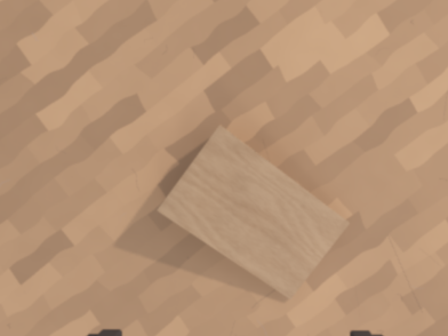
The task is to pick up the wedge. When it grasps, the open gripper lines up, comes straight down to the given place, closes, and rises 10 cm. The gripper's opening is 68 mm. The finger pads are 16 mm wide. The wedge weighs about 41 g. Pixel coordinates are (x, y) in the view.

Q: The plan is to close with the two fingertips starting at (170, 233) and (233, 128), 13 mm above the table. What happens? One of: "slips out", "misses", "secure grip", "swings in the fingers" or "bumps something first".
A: secure grip
